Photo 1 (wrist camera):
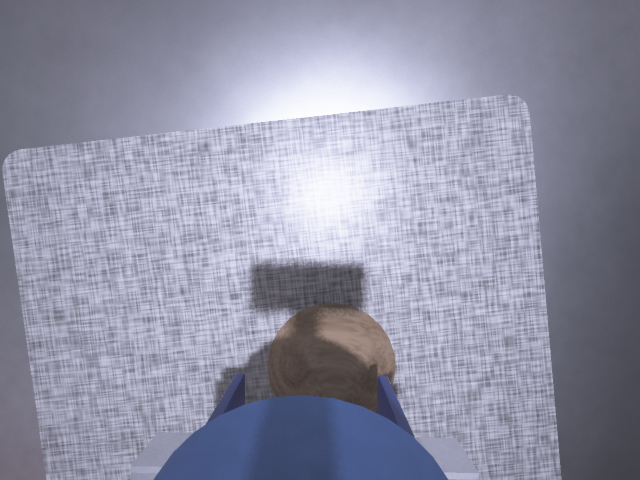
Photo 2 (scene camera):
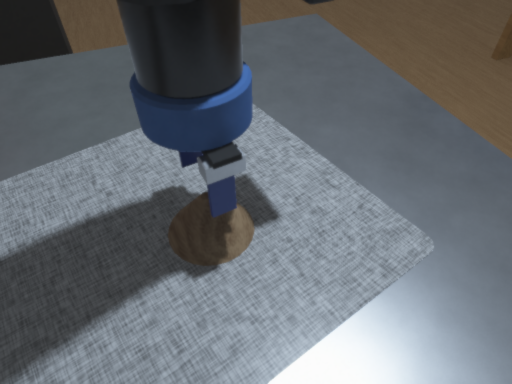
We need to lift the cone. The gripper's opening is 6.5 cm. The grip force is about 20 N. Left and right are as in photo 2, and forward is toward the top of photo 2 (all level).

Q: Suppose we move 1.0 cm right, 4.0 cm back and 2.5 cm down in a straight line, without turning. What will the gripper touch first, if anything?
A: The cone
